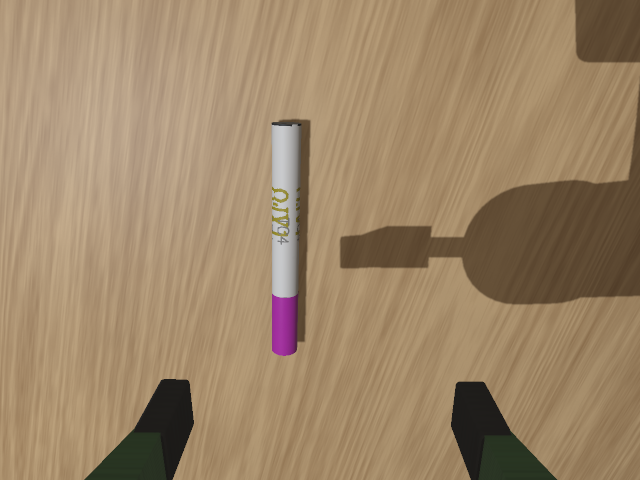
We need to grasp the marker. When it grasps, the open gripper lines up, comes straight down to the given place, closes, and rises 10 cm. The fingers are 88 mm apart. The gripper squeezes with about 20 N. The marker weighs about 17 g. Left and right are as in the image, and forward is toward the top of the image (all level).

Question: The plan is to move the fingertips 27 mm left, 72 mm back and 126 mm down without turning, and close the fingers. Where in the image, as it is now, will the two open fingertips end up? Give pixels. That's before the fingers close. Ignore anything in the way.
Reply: (214, 364) and (348, 365)

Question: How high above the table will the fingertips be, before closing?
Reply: 5 mm

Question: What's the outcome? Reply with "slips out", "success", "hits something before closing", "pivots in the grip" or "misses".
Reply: misses
